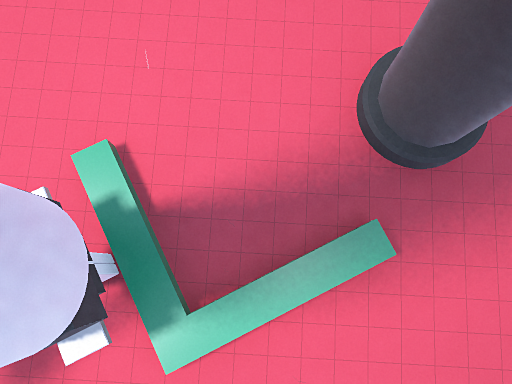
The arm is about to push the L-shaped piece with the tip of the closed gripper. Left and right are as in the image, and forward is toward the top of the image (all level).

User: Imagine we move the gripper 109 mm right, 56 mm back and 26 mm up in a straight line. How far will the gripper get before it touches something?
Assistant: About 9 mm
